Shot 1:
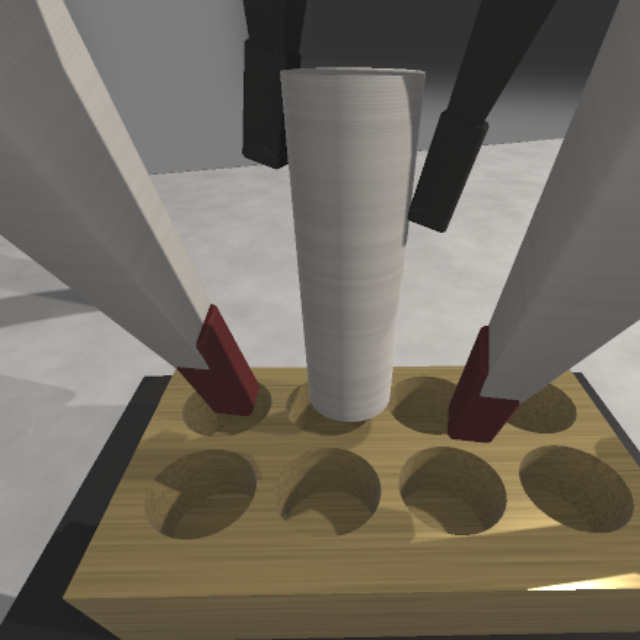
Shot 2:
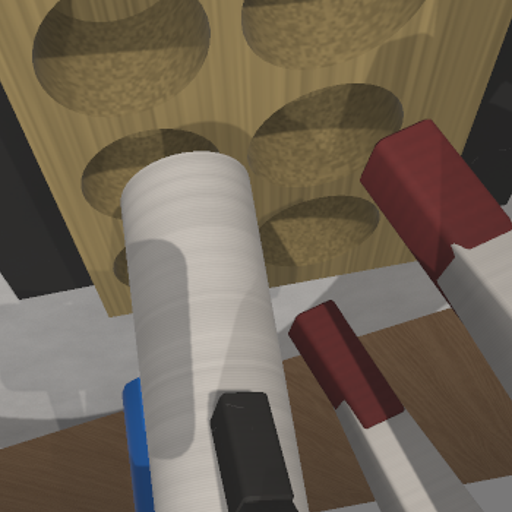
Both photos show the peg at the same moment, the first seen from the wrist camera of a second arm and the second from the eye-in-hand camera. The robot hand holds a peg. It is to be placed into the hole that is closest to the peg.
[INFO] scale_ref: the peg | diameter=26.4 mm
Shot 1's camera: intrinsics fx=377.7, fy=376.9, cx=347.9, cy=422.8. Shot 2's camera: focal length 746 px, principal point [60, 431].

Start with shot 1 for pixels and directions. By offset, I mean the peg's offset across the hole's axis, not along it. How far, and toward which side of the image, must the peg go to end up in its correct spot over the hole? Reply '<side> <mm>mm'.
left 7.0mm
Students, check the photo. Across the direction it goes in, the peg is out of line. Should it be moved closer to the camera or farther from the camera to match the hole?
Farther
